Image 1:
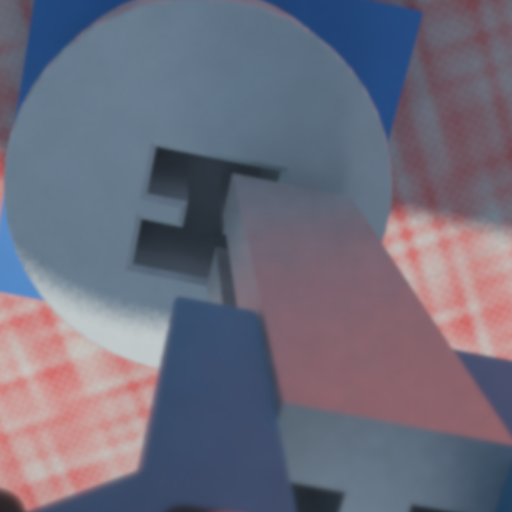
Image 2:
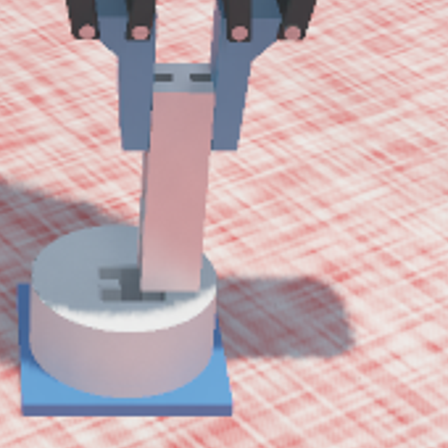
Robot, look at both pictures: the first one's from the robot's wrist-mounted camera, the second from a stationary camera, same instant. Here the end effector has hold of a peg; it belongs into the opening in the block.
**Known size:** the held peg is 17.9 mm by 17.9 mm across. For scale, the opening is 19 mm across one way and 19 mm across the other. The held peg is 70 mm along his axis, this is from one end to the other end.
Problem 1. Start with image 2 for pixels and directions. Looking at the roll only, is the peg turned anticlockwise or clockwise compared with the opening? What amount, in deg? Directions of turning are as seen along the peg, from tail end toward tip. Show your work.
Across its tip, its midline runs from (138, 275) to (196, 275)
Matched to the opening, that would run from (138, 275) to (196, 275)
So it's rolled about 0°
Final answer: 0 degrees
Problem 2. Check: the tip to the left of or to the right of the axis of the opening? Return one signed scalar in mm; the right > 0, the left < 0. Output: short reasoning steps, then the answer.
Tip at (167, 275), opening at (131, 281)
Gap along the axis ≈ 2.8 mm
Pushed straight in, it lands at (166, 282)
Its miss has a component of 35.7 px to the right
Scale that way ≈ 3.23 px/mm
Offset = 35.7 / 3.23 = 11.1 mm
Final answer: 11.1
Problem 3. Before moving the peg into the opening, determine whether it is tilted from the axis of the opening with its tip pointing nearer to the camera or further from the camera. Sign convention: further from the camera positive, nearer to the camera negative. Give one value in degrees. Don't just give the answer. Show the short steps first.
Tip at (167, 275)
50 mm back along its center line: (177, 136)
If it were straight, that would be at (176, 136)
The difference has a component of 0.7 px further from the camera
At about 1.72 px/mm, that's 0.7 / 1.72 = 0.4 mm
Its tail end leans asin(0.4 / 50) = 0° that way
Final answer: 0
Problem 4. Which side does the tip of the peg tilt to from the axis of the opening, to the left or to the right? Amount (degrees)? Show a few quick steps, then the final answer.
Tip at (167, 275)
50 mm back along its center line: (177, 136)
If it were straight, that would be at (176, 136)
The difference has a component of 1.0 px to the right
At about 3.38 px/mm, that's 1.0 / 3.38 = 0.3 mm
Its tail end leans asin(0.3 / 50) = 0° that way
Final answer: 0 degrees
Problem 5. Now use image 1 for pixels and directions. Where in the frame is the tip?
(278, 242)
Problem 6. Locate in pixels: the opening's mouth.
(205, 220)
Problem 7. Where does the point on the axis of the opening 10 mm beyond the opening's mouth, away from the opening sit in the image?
(206, 241)
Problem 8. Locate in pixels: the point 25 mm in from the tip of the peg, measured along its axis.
(298, 305)
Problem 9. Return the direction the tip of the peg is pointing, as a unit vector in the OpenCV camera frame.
[0.00, -0.27, 0.96]
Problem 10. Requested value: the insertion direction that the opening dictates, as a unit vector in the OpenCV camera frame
[0.01, -0.28, 0.96]
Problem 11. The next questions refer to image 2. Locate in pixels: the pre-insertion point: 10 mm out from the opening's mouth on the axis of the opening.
(132, 255)
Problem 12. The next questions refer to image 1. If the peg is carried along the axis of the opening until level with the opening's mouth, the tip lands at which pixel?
(276, 236)
